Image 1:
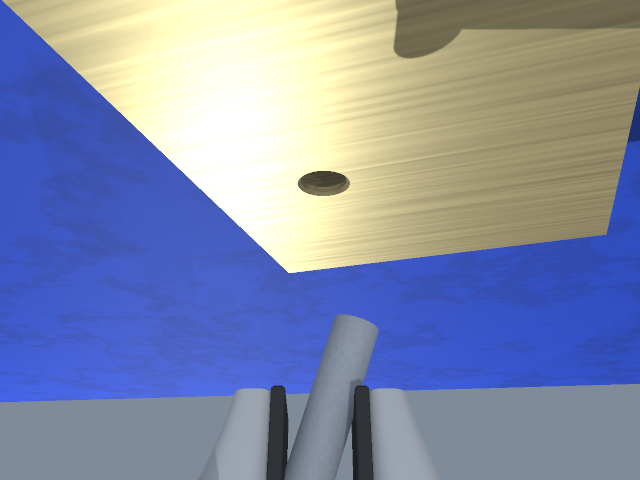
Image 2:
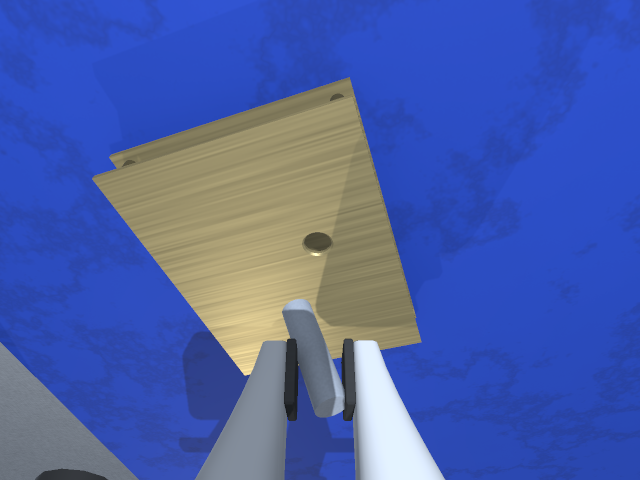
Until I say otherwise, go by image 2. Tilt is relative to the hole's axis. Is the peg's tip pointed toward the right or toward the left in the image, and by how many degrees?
Toward the left, 18°
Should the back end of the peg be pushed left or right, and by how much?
Left, 18°
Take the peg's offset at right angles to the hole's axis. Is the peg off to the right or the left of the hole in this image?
The left
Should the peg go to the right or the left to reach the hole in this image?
The right
